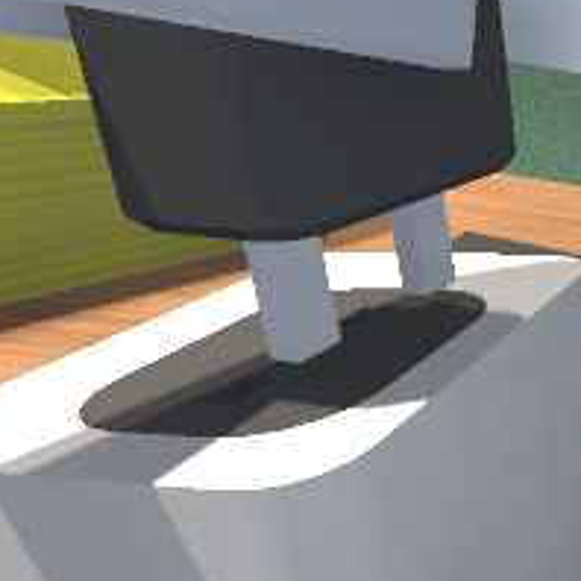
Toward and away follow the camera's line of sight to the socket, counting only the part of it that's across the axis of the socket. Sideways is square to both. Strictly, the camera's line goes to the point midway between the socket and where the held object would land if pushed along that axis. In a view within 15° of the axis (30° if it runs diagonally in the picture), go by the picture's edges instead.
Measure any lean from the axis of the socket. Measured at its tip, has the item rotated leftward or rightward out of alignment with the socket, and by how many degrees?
Leftward, 2°
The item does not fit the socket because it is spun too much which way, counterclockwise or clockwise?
clockwise
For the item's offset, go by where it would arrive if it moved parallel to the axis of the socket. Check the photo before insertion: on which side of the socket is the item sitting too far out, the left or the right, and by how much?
The right, 8.0 mm
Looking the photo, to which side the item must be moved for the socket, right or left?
Left
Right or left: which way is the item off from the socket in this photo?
It's off to the right.
